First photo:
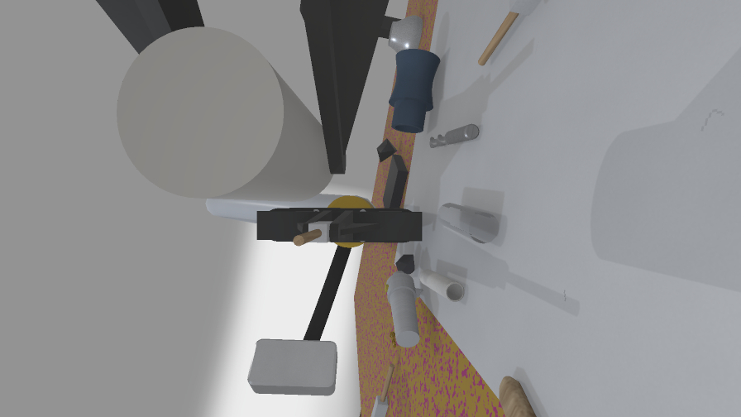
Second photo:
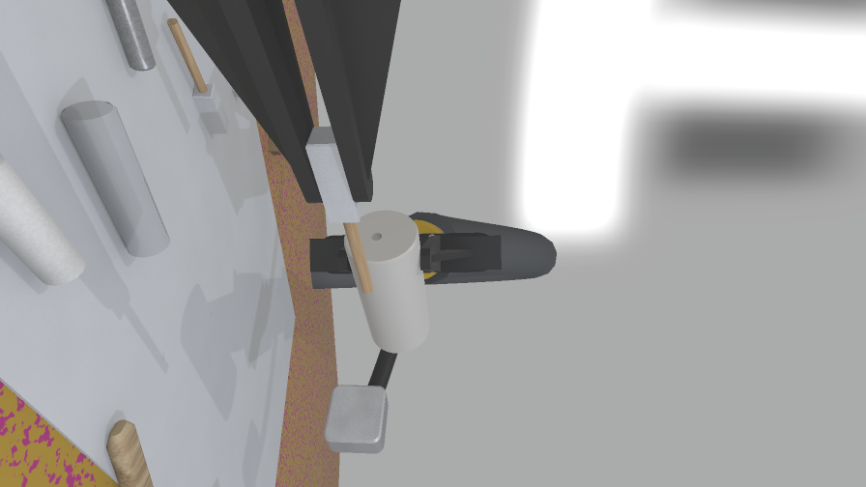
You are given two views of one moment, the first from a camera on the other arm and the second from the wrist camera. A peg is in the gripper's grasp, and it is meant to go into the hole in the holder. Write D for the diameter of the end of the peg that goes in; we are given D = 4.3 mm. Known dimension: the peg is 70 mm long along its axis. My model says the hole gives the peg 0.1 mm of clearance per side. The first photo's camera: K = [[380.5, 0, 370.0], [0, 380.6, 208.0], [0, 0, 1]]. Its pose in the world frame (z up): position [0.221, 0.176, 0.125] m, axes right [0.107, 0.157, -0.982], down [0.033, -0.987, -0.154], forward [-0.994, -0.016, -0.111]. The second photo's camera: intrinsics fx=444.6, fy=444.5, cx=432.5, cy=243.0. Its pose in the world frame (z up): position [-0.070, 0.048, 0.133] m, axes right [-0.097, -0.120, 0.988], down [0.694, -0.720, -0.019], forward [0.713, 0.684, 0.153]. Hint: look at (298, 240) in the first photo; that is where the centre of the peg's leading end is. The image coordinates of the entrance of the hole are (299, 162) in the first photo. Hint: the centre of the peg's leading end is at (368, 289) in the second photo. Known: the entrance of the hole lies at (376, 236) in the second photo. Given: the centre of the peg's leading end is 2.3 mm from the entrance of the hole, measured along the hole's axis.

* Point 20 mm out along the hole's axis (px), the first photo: (309, 167)
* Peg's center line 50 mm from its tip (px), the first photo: (321, 231)
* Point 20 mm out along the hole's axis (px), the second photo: (369, 202)
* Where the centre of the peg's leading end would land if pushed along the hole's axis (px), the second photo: (369, 293)
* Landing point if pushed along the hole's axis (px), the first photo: (297, 241)
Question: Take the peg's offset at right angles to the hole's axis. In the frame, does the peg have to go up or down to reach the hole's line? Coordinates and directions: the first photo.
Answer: It has to go up in the frame.
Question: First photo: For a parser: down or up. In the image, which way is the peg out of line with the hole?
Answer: down
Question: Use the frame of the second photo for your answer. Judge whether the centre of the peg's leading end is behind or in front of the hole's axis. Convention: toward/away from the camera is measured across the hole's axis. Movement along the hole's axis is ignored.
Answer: In front
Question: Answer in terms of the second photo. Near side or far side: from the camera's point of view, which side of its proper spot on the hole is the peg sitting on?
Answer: Near side
